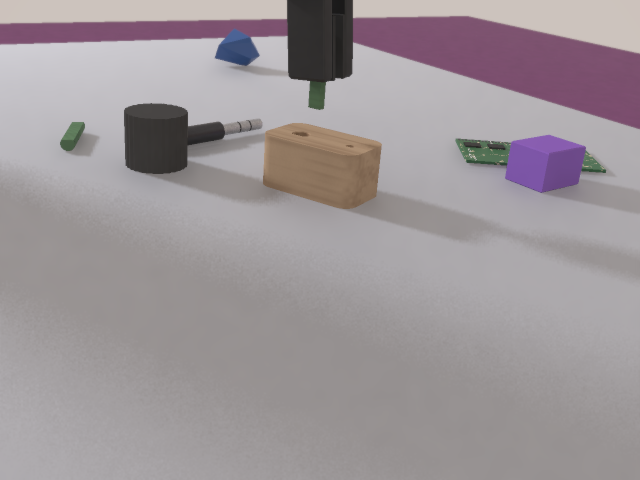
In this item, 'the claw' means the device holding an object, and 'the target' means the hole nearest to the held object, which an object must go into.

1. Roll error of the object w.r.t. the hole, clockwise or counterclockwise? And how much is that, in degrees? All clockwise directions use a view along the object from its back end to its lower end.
Can't tell exactly from this view: probably between 22 deg clockwise and 7 deg counterclockwise. I'd look again from closer, or from another side.
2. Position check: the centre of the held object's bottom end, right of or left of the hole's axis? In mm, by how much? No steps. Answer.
right, 6.1 mm
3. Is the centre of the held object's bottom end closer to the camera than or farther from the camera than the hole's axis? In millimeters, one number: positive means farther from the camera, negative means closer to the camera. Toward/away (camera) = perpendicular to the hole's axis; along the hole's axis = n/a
1.7
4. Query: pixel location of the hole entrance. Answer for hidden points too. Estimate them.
(301,134)
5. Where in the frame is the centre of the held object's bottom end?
(316,107)
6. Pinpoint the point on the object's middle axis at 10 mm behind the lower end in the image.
(317,86)
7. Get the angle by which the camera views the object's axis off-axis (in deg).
76 deg
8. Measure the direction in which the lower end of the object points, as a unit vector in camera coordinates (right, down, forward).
[-0.07, 0.92, 0.40]
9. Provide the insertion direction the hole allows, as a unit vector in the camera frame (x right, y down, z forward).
[-0.07, 0.92, 0.40]
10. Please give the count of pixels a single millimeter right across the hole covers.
2.1
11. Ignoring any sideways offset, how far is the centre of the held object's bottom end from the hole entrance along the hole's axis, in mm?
12.6 mm
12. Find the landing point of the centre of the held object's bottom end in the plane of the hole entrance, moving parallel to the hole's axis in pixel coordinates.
(314,133)
